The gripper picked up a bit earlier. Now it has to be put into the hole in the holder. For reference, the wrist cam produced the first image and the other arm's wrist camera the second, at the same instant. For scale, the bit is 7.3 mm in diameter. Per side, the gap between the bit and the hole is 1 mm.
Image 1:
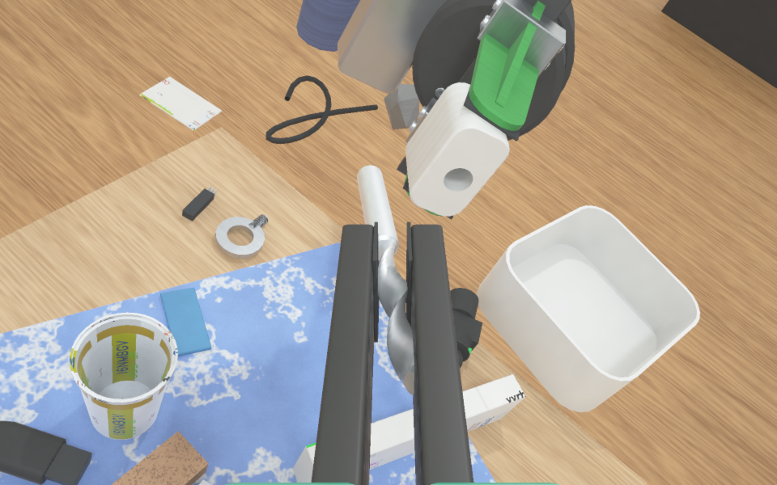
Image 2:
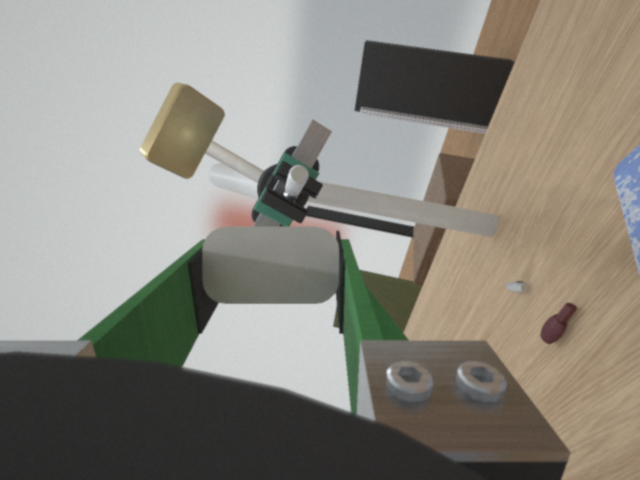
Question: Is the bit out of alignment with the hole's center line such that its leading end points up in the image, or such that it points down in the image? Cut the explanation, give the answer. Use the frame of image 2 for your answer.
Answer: Up

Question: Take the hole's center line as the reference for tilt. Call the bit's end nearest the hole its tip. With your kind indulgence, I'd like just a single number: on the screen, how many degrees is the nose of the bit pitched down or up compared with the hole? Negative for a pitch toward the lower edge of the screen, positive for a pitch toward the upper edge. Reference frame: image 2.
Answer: +2°

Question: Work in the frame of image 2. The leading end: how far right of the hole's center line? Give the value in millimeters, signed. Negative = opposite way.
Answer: 3.2

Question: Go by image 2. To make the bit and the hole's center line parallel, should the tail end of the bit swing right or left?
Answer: Right

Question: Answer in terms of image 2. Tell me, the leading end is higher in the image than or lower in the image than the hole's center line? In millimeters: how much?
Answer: Higher, 30.7 mm

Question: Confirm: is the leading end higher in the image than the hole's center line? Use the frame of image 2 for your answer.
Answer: Yes
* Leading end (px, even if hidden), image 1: (369, 175)
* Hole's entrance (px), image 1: (458, 179)
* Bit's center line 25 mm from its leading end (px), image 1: (379, 225)
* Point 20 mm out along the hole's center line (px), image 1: (466, 222)
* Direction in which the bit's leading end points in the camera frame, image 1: [-0.14, -0.61, 0.78]
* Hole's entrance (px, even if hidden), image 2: (287, 260)
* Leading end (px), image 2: (298, 174)
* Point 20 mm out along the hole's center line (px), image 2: (292, 255)
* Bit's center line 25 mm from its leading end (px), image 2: (294, 185)
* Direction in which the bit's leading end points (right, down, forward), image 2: [0.14, 0.00, -0.99]
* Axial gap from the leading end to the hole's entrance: 12.3 mm
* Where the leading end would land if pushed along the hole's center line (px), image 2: (296, 168)
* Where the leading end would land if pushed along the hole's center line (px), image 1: (368, 150)

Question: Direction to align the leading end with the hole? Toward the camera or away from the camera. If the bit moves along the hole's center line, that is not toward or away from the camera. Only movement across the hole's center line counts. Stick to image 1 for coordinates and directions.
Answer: Away

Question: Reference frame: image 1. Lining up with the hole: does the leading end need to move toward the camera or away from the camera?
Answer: Away
